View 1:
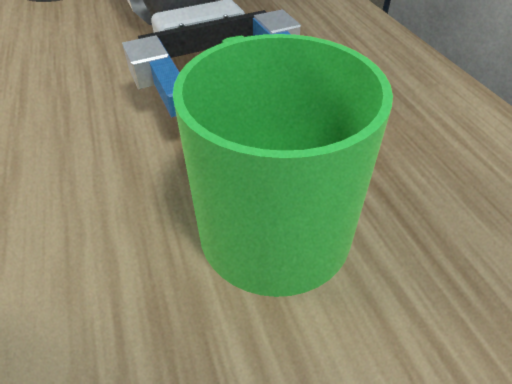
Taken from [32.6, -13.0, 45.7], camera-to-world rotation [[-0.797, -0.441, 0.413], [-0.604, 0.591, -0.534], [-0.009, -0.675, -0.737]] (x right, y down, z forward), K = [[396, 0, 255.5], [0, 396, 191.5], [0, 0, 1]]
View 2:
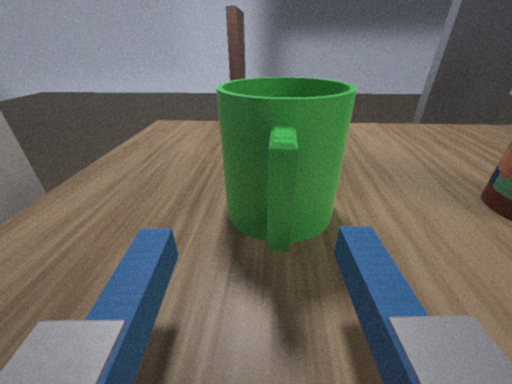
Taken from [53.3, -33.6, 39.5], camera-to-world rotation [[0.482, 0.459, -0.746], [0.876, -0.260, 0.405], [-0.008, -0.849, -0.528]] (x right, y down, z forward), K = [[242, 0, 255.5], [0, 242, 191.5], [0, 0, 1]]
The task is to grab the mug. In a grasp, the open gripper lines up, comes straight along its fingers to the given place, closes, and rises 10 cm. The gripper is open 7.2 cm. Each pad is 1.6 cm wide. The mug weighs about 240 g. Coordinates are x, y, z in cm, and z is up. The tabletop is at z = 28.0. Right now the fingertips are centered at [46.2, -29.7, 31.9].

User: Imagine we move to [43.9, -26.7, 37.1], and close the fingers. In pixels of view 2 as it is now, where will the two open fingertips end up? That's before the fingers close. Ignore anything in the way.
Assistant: [210, 102] and [368, 100]

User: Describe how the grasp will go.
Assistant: The fingers miss it, and close on air.

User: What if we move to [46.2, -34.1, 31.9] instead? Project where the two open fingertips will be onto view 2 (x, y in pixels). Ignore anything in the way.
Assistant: [60, 279] and [250, 277]

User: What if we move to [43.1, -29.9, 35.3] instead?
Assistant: [142, 147] and [297, 146]

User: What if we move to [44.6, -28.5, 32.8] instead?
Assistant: [190, 200] and [334, 198]
